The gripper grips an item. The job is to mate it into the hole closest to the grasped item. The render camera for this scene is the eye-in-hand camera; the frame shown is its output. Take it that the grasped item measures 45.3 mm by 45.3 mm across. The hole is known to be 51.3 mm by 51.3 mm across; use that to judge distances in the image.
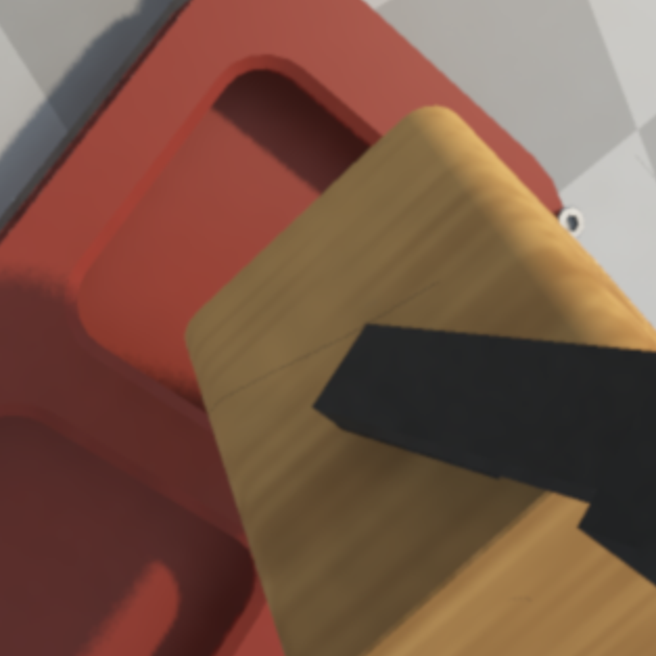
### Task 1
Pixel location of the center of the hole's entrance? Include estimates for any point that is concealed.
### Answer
(292, 273)
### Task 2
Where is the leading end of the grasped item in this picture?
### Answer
(407, 304)
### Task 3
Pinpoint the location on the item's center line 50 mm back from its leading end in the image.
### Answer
(575, 585)
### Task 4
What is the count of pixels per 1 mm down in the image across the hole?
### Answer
6.2
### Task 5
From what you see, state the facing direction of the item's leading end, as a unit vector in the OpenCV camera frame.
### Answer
[-0.39, -0.55, 0.73]
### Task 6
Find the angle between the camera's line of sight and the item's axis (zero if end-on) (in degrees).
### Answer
42°
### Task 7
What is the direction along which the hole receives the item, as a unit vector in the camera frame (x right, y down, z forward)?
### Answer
[-0.49, -0.03, 0.87]
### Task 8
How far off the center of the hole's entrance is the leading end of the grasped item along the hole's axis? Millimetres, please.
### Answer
32.5 mm
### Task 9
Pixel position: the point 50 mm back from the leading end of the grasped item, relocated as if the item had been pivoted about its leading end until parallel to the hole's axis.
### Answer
(632, 334)
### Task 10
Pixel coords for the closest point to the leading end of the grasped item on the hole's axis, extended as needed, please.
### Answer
(374, 281)
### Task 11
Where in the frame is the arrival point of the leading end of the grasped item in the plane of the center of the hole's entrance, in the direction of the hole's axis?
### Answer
(322, 292)
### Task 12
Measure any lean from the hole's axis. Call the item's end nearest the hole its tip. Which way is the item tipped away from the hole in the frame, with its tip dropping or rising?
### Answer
rising
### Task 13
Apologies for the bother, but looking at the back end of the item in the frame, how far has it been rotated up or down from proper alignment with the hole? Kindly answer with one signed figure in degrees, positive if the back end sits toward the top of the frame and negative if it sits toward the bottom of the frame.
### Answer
-32°
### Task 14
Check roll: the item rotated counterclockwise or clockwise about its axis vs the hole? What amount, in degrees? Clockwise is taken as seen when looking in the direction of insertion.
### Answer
clockwise, 1°
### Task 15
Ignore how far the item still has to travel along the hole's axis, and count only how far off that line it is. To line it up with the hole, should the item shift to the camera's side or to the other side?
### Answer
the camera's side
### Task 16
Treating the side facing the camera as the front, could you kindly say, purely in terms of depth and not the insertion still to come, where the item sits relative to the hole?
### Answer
Behind it
